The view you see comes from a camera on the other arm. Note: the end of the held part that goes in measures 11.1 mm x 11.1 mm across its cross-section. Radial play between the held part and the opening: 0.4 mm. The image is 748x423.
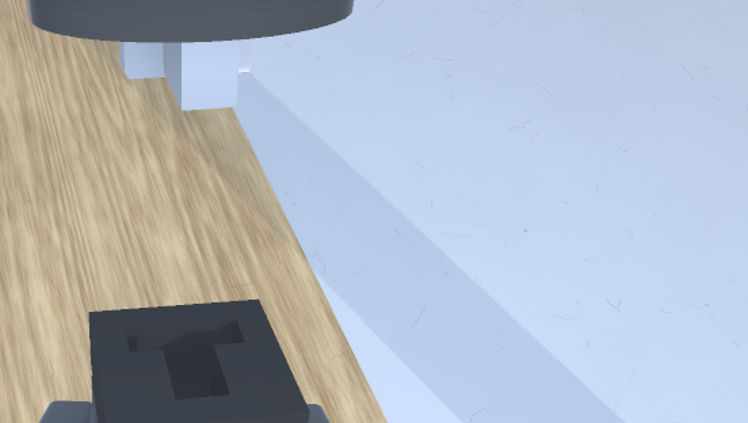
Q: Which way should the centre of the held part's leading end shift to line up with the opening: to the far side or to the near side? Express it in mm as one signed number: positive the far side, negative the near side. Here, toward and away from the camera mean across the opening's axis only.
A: -3.4

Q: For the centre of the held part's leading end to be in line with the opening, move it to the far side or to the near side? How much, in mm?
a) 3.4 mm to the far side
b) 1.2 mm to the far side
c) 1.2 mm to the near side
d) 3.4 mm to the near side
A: d

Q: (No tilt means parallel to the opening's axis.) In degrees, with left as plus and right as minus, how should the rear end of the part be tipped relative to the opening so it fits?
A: -1.6°

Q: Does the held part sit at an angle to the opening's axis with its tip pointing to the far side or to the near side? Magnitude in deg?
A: 1.5° to the far side

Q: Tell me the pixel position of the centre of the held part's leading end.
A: [194, 84]

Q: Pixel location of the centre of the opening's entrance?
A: [191, 358]

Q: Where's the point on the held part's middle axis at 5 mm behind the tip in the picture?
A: [195, 23]

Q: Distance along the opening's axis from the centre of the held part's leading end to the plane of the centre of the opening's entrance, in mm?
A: 26.4 mm

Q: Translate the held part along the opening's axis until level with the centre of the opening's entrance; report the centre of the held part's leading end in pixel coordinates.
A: [183, 337]
